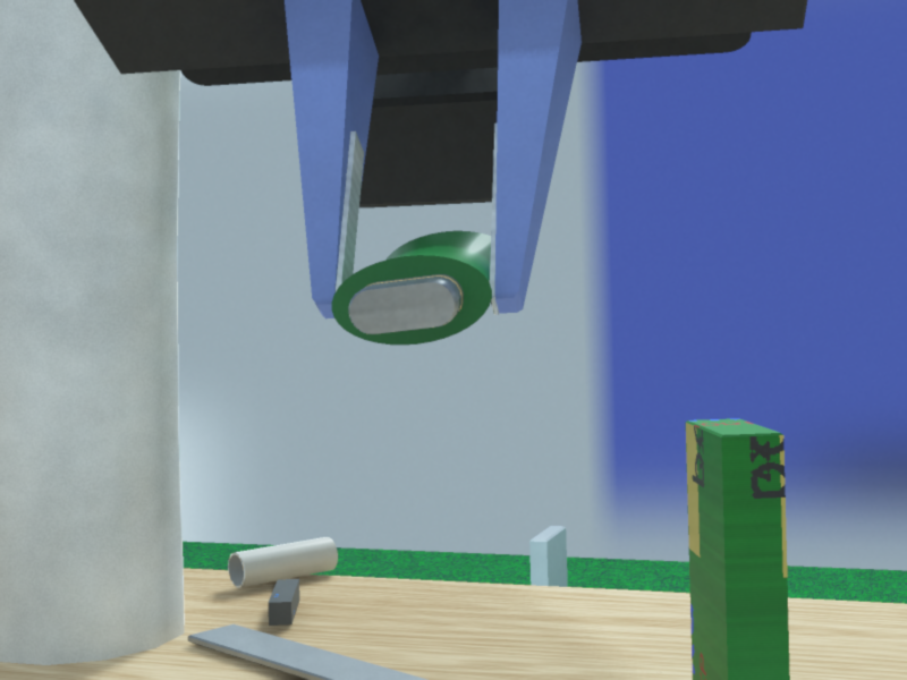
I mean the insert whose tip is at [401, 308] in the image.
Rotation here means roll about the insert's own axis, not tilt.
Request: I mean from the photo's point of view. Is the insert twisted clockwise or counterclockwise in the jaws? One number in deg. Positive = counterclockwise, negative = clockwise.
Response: 5
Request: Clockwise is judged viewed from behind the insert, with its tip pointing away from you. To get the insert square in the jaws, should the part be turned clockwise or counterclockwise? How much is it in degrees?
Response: 5 degrees counterclockwise
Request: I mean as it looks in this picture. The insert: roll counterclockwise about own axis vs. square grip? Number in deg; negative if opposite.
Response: 5
